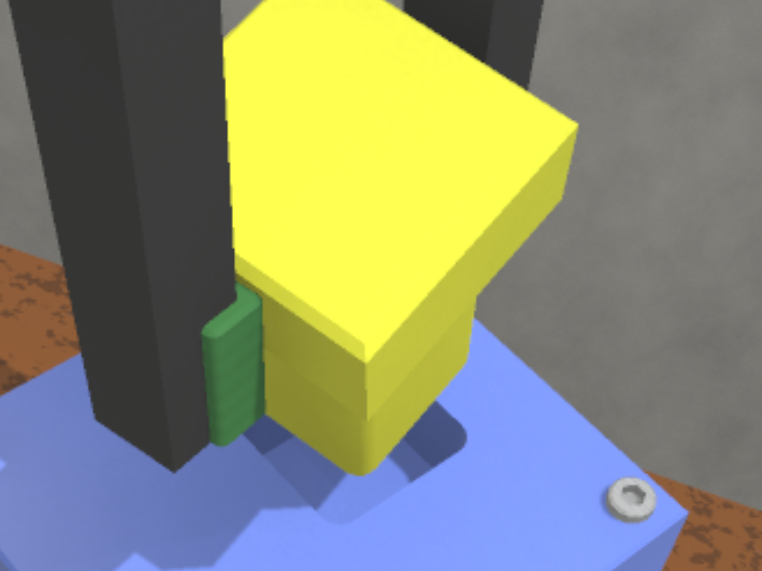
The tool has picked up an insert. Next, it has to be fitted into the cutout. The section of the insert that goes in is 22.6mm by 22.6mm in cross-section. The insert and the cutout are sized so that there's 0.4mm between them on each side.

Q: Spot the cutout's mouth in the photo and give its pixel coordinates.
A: [349, 426]

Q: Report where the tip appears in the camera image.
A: [347, 364]

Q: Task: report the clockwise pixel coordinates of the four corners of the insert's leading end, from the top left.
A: [332, 252], [476, 351], [362, 484], [215, 377]

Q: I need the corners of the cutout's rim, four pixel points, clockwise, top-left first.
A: [222, 412], [362, 329], [476, 439], [335, 532]

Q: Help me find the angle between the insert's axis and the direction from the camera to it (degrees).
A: 30

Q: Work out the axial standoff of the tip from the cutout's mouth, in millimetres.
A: 11

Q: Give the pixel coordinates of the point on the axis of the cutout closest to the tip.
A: [351, 369]

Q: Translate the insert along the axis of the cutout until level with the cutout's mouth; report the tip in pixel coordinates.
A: [345, 421]

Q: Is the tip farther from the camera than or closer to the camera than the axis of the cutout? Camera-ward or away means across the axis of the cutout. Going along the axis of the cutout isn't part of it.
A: farther

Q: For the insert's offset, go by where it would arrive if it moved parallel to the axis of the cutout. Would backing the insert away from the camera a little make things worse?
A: Yes

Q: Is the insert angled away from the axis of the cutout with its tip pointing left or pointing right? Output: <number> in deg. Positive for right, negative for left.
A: 2

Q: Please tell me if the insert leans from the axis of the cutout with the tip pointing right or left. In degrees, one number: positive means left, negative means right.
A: -2

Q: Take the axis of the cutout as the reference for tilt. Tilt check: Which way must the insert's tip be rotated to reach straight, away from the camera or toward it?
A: The tip must be rotated 11° toward the camera.

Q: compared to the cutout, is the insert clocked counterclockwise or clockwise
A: counterclockwise
